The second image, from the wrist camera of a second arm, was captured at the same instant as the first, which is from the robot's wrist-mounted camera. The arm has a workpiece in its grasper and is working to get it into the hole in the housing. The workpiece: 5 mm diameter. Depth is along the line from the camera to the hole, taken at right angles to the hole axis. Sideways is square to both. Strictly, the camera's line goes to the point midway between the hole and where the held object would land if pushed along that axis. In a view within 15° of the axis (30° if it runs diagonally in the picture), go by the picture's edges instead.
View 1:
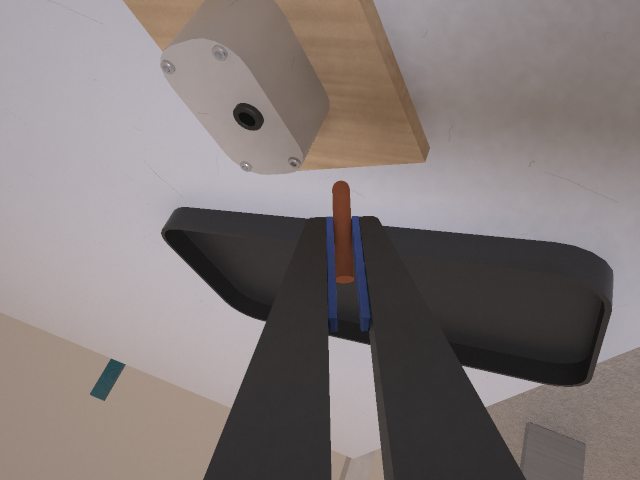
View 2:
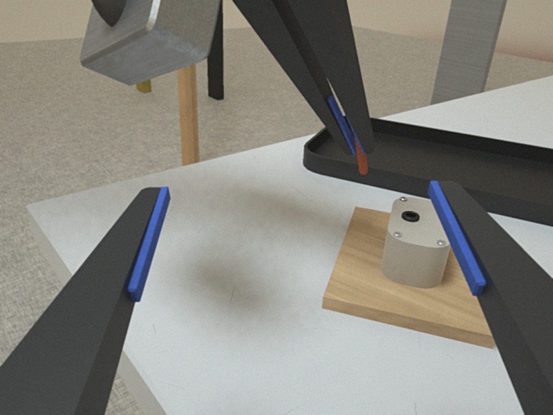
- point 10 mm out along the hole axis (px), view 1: (232, 142)
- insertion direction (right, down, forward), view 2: [-0.04, 0.88, 0.48]
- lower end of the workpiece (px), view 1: (340, 182)
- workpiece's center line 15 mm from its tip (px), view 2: (360, 149)
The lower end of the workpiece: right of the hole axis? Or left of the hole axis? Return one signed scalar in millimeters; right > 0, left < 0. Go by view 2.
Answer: -29.4
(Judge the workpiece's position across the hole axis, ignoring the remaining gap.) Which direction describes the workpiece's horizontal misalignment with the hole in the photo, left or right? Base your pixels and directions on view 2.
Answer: Left
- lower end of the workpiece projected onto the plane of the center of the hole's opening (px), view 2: (361, 192)
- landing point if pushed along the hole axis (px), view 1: (353, 153)
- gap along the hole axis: 11.5 mm
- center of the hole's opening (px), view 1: (246, 119)
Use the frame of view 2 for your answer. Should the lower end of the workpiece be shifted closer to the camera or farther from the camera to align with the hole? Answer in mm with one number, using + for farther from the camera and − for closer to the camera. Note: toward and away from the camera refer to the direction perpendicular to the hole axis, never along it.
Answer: -18.5
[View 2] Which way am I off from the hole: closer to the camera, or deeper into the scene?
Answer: Deeper into the scene.
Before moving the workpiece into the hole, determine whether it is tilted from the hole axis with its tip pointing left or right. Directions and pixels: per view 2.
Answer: right
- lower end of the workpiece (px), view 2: (364, 174)
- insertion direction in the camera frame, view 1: [0.35, -0.81, 0.47]
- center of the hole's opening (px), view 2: (410, 214)
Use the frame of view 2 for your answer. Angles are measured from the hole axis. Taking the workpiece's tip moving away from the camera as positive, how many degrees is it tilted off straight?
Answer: -13°
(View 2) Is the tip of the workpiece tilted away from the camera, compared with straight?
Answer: No
